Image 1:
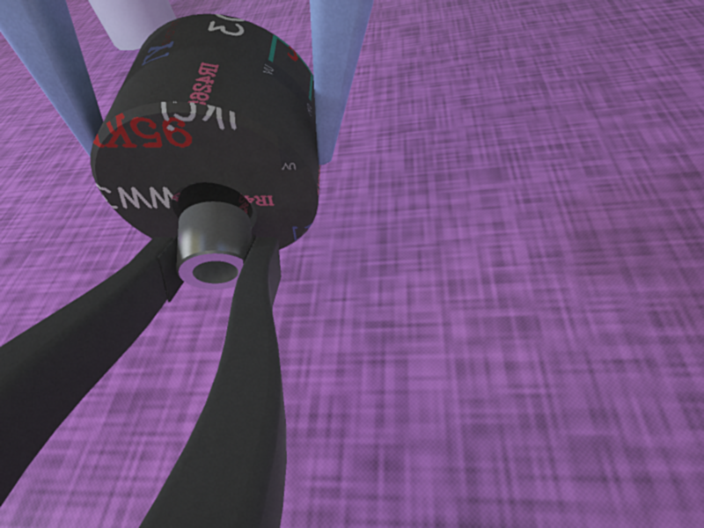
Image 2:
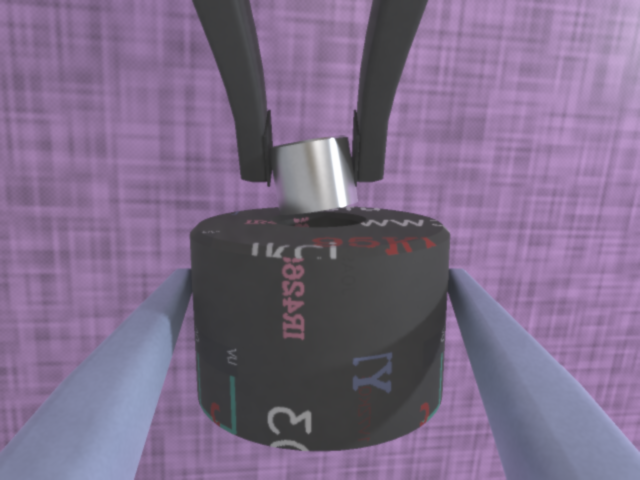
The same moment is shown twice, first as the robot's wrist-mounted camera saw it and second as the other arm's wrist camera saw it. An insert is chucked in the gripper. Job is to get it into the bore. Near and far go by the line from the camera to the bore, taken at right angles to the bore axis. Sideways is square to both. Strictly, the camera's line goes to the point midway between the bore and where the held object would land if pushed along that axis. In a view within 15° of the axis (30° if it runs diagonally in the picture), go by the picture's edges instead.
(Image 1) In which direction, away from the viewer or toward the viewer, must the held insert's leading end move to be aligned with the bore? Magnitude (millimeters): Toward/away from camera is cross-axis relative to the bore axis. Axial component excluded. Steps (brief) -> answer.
Image 1: leading end at (215, 224), bore at (215, 211)
Image 2: leading end at (318, 207), bore at (318, 218)
Let g be the gap along the axis, d the offset away from image 1's camera, and s the offset to the right in image 1
s ≈ 0.9 mm
In image 1 it looks 3.6 mm out along the axis: 0.78 g + 0.63 d = 3.6
In image 2 it looks 3.0 mm out along the axis: 0.99 g + 0.15 d + 0.06 s = 3.0
Solving: g = 2.6 mm, d = 2.5 mm
Final answer: Toward, 2.5 mm
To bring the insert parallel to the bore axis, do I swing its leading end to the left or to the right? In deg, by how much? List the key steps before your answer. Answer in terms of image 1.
Leading end at (215, 224)
10 mm back along its center line: (215, 251)
If it were straight, that would be at (209, 250)
The difference has a component of 6.1 px to the right
At about 3.59 px/mm, that's 6.1 / 3.59 = 1.7 mm
Its rear end leans asin(1.7 / 10) = 10° that way, so its leading end points to the left
Final answer: Right, 10 degrees
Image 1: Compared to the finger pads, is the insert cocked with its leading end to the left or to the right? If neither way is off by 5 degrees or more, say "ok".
Left
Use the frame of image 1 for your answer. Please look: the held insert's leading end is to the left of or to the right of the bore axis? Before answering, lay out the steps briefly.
Leading end at (215, 224), bore at (215, 211)
Gap along the axis ≈ 2.6 mm
Pushed straight in, it lands at (217, 217)
Its miss has a component of 3.3 px to the right
Scale that way ≈ 3.44 px/mm
Offset = 3.3 / 3.44 = 1.0 mm
Final answer: Right
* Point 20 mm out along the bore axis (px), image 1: (202, 266)
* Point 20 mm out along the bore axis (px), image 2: (318, 140)
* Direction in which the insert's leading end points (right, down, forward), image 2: [0.16, 0.98, 0.14]
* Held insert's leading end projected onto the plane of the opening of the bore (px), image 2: (318, 217)
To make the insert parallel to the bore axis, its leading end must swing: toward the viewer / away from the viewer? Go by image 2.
Away
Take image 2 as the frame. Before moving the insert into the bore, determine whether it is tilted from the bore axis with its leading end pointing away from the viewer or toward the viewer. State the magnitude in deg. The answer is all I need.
Toward, 3 degrees
